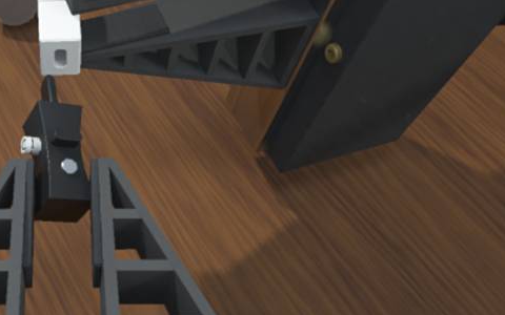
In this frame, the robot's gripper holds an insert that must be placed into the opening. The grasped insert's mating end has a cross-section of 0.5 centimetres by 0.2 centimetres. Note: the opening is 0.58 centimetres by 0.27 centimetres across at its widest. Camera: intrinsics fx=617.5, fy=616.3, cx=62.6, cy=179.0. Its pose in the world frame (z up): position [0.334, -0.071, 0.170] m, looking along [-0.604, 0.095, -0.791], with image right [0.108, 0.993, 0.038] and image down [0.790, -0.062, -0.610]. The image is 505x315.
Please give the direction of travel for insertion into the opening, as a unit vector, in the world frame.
[-0.99, 0.05, 0.14]
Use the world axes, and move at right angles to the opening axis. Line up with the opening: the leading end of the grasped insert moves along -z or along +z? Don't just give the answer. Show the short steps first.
Move right ≈ 3.2 mm, along [0.06, 1.00, 0.06]
Move to the far side ≈ -6.3 mm, along [-0.14, 0.07, -0.99]
z: 3.2 × 0.06 + -6.3 × -0.99 = 6.4 mm
=> +z
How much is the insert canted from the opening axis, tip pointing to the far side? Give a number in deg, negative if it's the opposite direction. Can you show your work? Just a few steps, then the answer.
If it were straight, the insert would be seen about 51° from end-on
It's seen about 54° from end-on
Its rear end leans 54 - 51 = 3° to the far side, so its tip points to the near side
=> -3
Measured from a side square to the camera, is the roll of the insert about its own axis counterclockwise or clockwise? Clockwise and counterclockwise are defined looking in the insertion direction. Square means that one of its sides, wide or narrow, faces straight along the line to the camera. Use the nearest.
clockwise
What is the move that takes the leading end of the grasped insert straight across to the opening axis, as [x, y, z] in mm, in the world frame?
[1.1, 2.7, 6.4]
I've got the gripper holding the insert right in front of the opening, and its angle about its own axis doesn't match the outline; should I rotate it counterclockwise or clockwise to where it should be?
Rotate it 21° counterclockwise.
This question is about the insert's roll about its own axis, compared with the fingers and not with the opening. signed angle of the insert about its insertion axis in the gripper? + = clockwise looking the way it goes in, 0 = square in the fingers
+22°
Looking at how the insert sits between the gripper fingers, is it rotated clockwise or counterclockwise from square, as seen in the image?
Clockwise
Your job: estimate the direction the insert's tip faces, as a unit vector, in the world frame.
[-0.98, -0.02, 0.18]
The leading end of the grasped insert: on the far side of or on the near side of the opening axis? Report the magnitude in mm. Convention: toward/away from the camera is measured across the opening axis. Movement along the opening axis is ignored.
6.3 mm to the far side
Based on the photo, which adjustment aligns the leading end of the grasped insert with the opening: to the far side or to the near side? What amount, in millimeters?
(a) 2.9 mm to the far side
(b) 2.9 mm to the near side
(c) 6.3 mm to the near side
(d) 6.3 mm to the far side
c
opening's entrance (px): (60, 58)
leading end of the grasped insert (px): (46, 79)
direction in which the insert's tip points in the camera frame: [-0.12, -0.88, 0.45]
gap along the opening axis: 0.4 mm
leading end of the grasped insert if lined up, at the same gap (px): (60, 60)
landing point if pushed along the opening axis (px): (46, 77)
